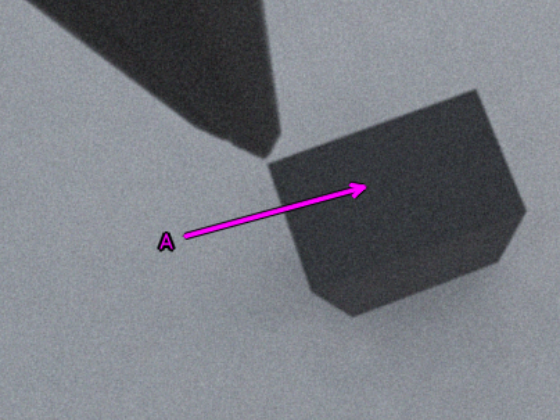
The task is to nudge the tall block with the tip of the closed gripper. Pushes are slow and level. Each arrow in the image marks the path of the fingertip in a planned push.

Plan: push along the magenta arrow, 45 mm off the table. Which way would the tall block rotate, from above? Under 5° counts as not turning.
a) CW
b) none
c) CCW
a
